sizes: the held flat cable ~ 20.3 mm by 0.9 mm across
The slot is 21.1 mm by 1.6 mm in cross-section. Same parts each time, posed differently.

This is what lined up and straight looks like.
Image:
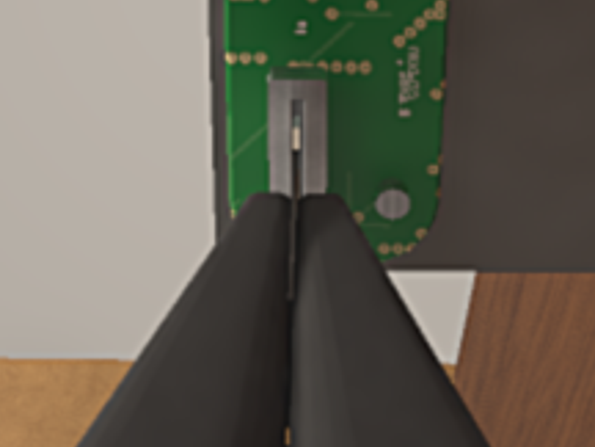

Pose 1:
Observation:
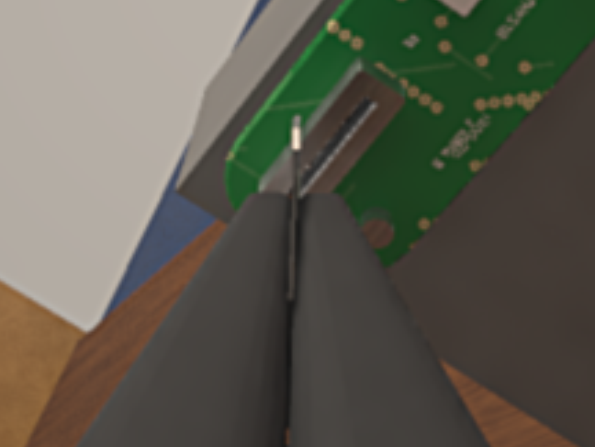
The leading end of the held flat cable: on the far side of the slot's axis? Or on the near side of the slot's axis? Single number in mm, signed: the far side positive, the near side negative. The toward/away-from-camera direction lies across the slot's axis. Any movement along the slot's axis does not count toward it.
2.6
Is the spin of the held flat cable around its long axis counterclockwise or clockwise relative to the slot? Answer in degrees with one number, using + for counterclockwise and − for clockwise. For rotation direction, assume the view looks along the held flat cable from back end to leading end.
35
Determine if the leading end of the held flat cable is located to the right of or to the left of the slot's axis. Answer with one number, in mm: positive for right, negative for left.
-4.8
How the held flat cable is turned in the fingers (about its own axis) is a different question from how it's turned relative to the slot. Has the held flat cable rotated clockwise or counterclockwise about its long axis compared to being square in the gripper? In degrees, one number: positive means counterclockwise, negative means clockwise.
0
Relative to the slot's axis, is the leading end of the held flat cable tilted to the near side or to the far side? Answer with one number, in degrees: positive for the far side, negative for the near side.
0
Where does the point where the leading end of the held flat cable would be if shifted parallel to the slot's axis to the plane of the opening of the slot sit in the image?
x=298, y=162

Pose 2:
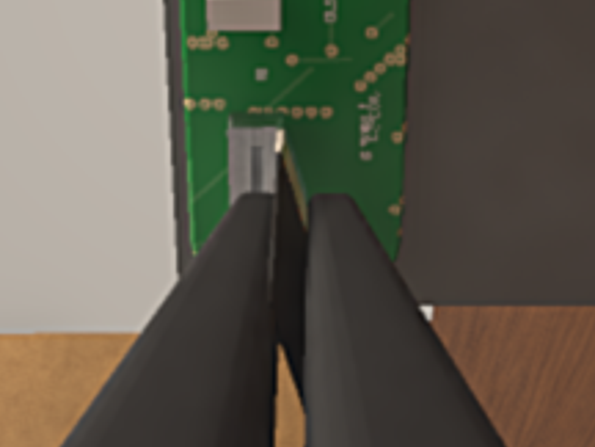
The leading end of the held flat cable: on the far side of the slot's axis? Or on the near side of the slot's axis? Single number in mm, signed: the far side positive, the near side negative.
-6.3
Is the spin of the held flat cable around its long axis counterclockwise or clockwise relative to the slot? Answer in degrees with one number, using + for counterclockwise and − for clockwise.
15
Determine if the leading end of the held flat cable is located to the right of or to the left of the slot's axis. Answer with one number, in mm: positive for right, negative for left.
6.2
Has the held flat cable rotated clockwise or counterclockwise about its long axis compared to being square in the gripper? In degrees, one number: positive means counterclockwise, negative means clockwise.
15
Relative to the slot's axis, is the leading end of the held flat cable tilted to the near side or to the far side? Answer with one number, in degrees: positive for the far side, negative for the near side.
2
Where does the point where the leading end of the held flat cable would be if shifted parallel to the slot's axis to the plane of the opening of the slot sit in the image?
x=298, y=172

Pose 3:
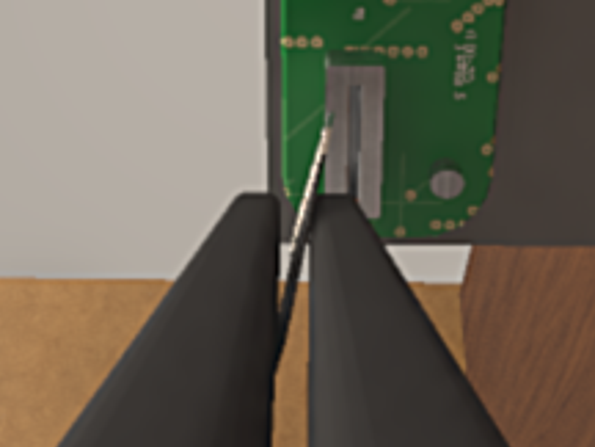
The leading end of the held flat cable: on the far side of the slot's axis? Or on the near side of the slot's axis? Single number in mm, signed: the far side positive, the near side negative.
-0.6
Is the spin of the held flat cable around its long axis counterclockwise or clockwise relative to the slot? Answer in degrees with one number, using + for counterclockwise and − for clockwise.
-13
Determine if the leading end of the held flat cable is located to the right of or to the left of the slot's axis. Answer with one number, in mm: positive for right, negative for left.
-5.8
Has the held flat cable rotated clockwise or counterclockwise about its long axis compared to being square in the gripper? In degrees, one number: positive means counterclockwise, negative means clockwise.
-13
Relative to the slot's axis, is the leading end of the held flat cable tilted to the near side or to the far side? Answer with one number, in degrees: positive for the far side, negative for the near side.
-4
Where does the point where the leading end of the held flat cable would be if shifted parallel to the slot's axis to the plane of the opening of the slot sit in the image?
x=316, y=141
